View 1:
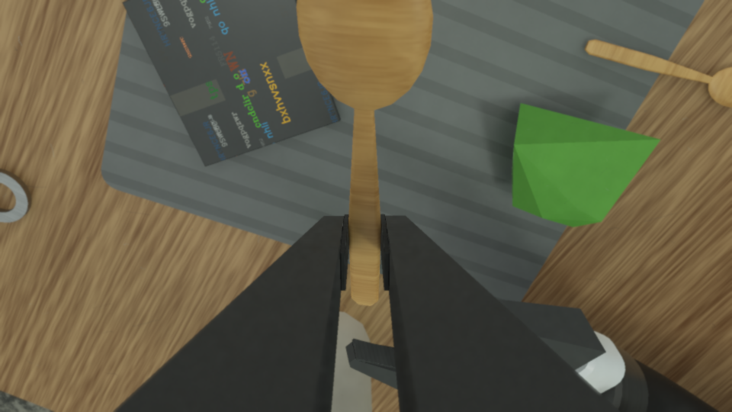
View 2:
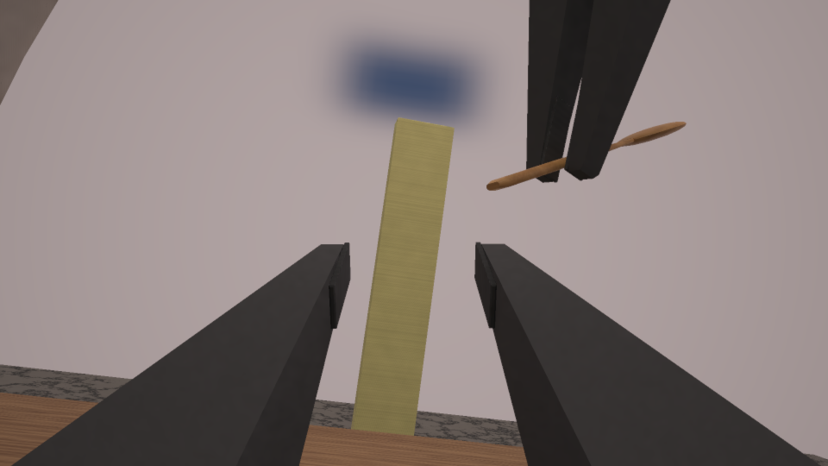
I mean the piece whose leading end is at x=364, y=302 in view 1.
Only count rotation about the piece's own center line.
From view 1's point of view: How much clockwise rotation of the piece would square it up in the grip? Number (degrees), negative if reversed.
-8
